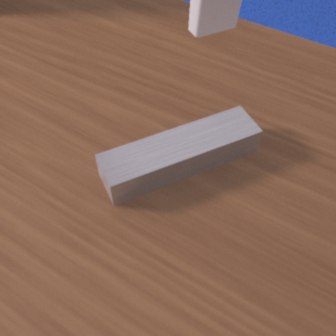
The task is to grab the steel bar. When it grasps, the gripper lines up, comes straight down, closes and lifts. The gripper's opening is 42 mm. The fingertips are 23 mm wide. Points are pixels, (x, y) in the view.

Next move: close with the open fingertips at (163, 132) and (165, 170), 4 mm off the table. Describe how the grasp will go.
A finger hits the steel bar on the way in.
